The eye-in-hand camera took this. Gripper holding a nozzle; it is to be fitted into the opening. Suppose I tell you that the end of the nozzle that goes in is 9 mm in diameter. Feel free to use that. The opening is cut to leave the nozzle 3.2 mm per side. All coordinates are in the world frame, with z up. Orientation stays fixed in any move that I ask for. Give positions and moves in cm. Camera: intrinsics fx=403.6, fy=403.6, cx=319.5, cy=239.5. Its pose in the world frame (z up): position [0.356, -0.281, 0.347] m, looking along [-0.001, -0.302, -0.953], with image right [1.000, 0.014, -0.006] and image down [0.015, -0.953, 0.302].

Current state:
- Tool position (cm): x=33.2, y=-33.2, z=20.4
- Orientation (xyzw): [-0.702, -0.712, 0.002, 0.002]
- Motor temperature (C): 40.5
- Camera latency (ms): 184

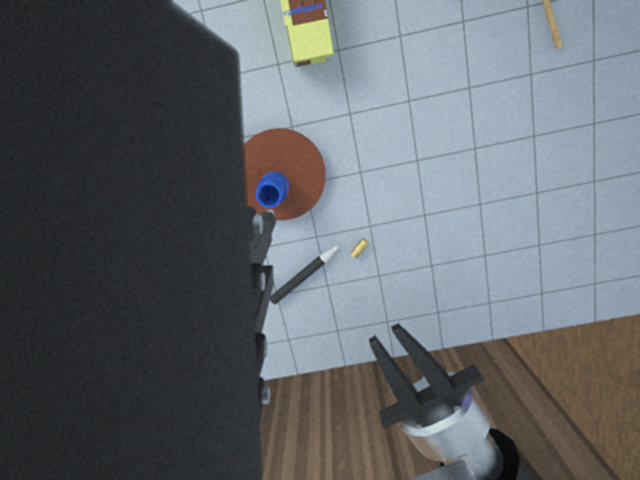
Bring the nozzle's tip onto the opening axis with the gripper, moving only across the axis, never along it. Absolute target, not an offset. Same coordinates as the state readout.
x=32.0, y=-34.0, z=20.4
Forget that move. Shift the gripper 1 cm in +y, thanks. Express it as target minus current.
x=0.0, y=1.0, z=0.0
